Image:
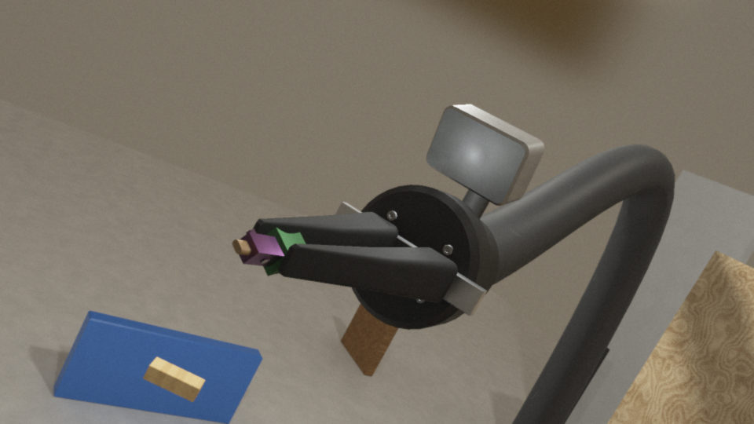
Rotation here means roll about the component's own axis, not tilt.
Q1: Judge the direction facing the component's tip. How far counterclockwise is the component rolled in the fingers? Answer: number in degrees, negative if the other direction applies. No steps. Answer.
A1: -27

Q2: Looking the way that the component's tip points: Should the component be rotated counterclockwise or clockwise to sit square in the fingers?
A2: Clockwise

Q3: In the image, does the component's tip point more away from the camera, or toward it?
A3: Toward
